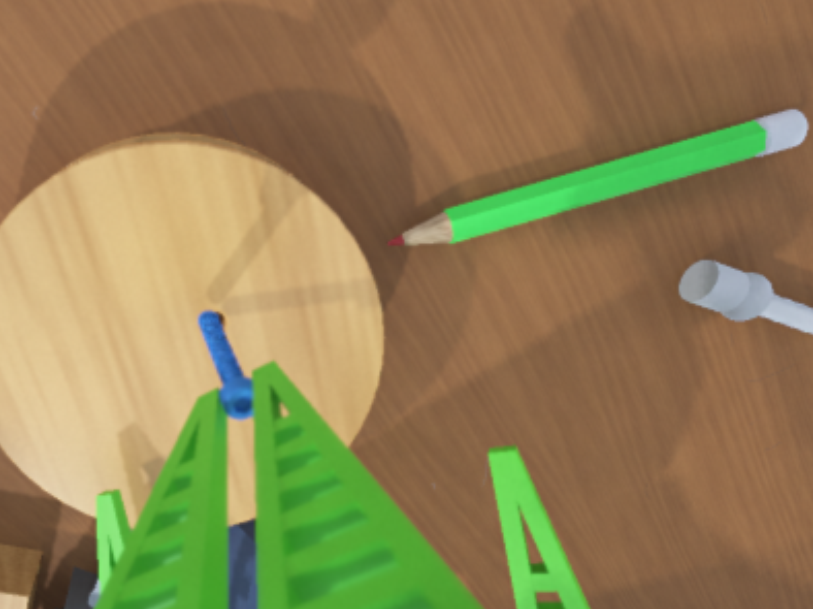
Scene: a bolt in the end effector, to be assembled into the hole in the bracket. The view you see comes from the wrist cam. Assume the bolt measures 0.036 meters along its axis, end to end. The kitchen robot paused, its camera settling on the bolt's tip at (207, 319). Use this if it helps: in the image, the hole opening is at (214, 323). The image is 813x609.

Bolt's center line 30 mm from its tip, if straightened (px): (212, 369)
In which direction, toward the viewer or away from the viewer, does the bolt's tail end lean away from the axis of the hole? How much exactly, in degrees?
Away, 9 degrees
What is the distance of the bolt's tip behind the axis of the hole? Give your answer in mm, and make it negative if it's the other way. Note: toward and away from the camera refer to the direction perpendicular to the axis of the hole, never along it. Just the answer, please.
-3
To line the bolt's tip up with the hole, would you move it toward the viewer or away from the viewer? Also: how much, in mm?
Away, 3 mm
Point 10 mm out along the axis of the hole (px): (216, 338)
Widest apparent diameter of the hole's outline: 24 px
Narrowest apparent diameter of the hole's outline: 22 px
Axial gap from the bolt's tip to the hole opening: 5 mm
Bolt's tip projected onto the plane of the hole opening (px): (207, 312)
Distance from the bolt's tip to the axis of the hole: 3 mm
